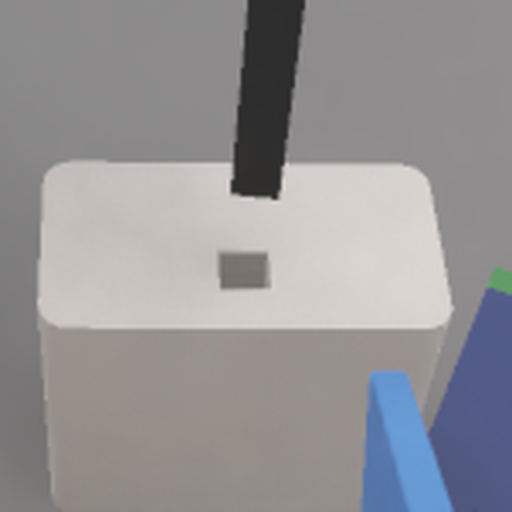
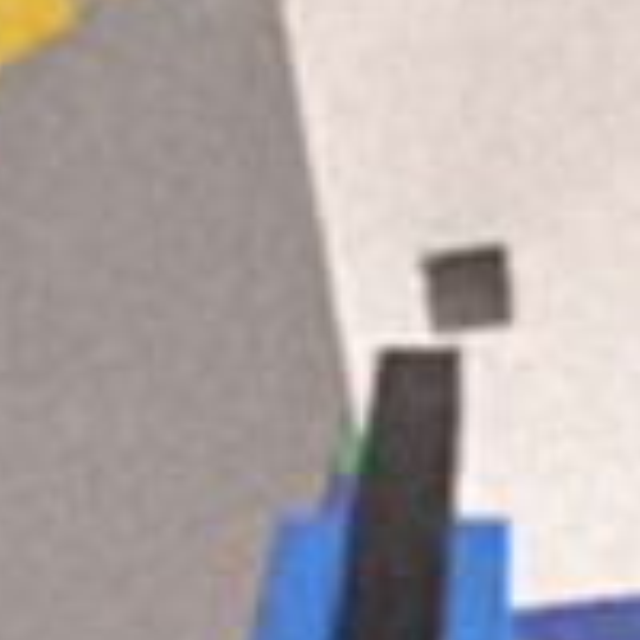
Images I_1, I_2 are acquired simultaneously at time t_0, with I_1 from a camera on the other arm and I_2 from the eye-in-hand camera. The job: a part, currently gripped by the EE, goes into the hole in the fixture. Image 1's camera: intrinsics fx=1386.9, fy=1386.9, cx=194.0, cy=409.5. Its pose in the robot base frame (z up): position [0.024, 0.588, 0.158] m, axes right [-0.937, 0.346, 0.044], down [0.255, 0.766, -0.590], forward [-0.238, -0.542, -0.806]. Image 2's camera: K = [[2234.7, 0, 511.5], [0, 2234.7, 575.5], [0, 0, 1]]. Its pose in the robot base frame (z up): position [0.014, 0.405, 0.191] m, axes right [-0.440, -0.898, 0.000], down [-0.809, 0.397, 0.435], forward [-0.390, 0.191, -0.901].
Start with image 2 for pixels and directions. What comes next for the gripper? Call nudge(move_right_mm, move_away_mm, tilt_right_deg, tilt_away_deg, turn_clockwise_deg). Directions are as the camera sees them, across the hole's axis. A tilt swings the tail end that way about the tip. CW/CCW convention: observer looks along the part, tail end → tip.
nudge(3.7, -0.7, 0, 0, -8)
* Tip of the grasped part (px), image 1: (256, 180)
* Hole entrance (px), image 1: (244, 270)
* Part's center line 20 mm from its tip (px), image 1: (267, 81)
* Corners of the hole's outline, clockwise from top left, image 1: (218, 251), (268, 251), (271, 289), (220, 289)
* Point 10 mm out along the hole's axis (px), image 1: (248, 230)
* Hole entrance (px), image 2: (467, 291)
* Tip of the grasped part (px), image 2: (421, 386)
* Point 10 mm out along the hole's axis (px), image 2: (465, 325)
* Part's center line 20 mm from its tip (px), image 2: (412, 473)
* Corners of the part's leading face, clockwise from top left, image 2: (376, 345), (464, 345), (464, 426), (379, 426)
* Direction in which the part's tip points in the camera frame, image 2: [0.00, -0.43, 0.90]
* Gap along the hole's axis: 25.5 mm
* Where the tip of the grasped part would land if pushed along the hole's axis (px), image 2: (430, 295)
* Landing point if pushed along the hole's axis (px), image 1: (244, 286)
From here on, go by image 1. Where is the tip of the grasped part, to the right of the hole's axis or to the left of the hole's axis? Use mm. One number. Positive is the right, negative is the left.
0.3
